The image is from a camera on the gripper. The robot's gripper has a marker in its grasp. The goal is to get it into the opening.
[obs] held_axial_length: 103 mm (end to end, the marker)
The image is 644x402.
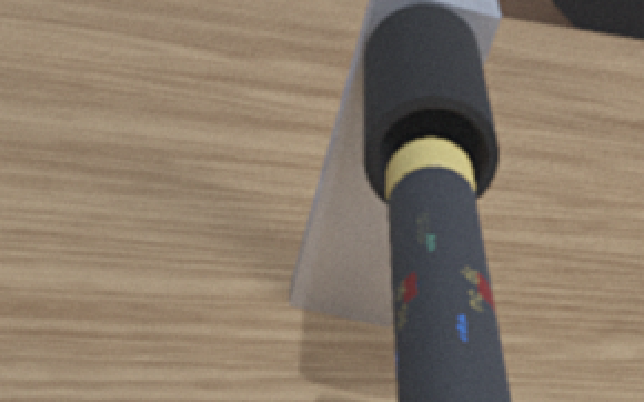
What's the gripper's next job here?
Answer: It's lined up and straight, so push it straight in.
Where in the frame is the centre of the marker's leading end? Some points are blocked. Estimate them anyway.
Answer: (428, 175)
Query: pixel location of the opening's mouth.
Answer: (431, 159)
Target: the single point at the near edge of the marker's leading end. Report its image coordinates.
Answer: (425, 141)
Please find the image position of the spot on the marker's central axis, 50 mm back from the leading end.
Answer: (447, 349)
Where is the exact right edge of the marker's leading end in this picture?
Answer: (465, 171)
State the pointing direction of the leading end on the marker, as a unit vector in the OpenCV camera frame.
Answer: [0.00, -0.63, 0.78]
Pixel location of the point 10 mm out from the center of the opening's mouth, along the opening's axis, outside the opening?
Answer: (434, 187)
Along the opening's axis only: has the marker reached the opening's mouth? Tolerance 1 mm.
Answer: no
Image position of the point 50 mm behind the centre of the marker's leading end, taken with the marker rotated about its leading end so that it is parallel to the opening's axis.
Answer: (444, 349)
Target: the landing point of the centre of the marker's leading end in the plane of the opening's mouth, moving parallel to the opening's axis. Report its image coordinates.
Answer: (427, 158)
